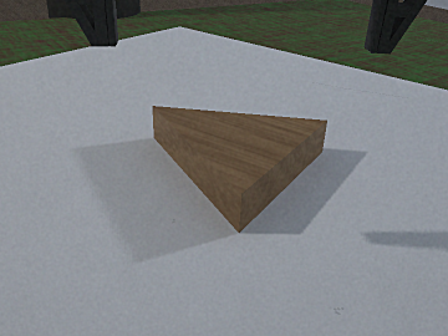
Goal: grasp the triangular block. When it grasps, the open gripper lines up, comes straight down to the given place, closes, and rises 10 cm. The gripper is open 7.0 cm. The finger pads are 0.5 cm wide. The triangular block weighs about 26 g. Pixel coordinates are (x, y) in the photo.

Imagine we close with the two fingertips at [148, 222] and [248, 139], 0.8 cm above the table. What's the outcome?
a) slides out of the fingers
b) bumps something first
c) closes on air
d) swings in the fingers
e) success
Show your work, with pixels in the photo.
Way in: a finger hits the triangular block at [244, 122].
Answer: b
